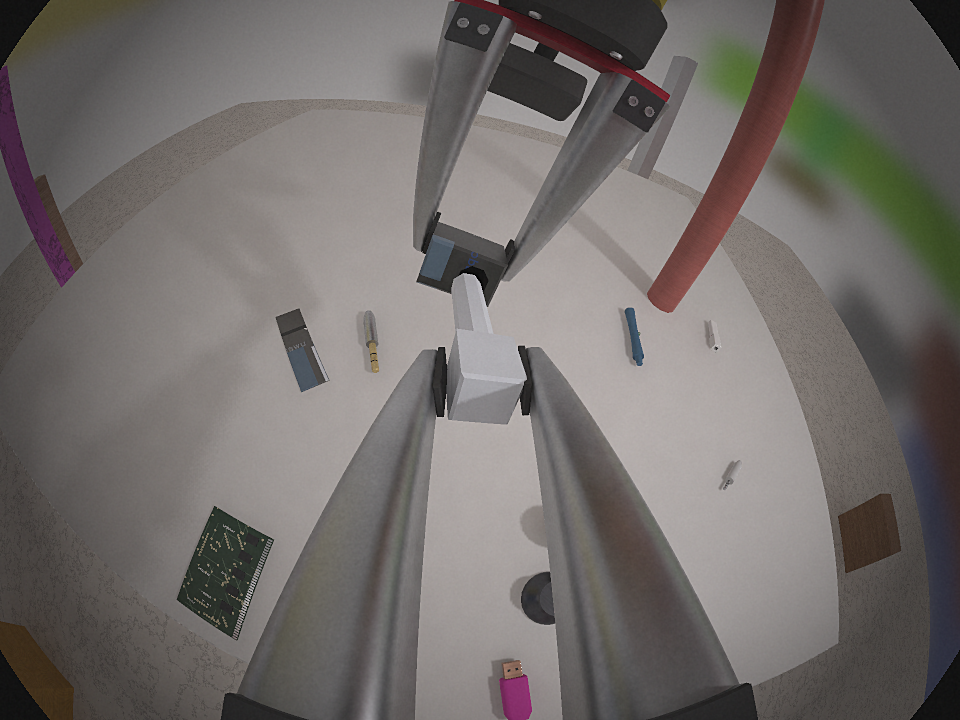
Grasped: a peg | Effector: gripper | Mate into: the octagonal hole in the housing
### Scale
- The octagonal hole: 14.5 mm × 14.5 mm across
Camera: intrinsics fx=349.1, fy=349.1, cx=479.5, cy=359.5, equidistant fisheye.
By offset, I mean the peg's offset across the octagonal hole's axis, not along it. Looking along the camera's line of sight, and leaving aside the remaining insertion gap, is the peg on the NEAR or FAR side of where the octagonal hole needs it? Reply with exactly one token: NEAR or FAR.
NEAR

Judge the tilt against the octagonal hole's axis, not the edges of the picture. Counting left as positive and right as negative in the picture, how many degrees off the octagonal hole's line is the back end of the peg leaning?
-6°

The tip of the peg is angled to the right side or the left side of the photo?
It is angled to the left side.

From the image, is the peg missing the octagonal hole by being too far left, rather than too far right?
Yes

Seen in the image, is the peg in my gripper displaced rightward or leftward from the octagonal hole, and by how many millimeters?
Leftward, 3.0 mm

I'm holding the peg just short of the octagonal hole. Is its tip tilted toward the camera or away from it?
Toward the camera.
